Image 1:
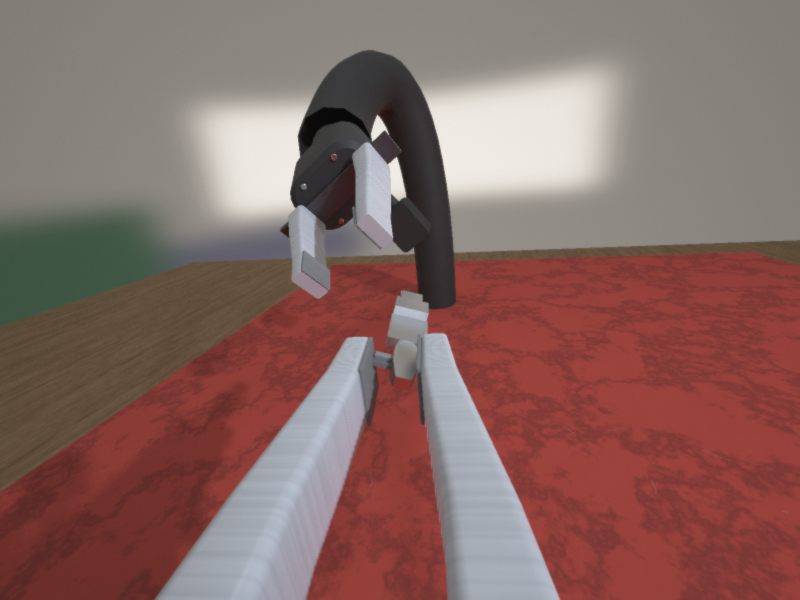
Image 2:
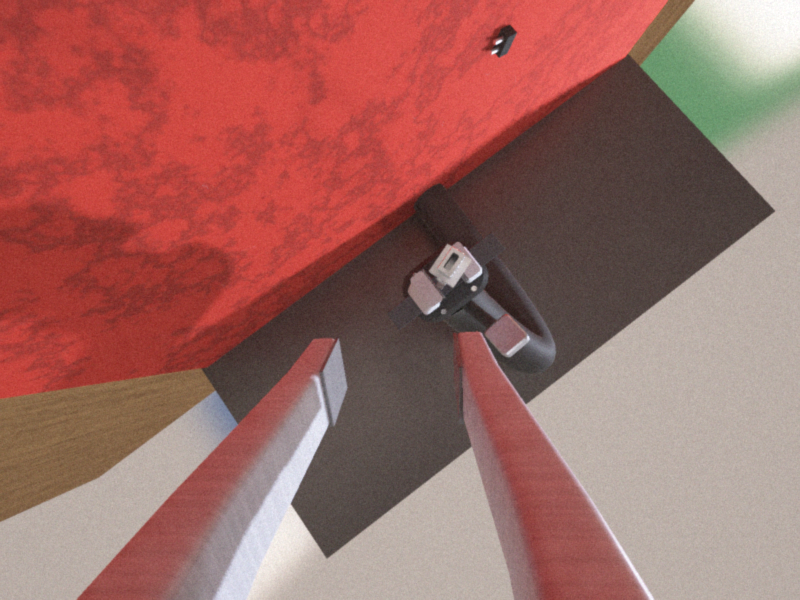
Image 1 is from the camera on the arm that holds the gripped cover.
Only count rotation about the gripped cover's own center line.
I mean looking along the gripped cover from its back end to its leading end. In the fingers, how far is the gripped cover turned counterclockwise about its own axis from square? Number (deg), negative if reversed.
-18
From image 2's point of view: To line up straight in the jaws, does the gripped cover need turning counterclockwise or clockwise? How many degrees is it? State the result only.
18 degrees clockwise
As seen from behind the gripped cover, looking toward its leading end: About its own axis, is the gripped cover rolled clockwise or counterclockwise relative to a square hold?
clockwise
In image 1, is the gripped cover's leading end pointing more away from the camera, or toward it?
away
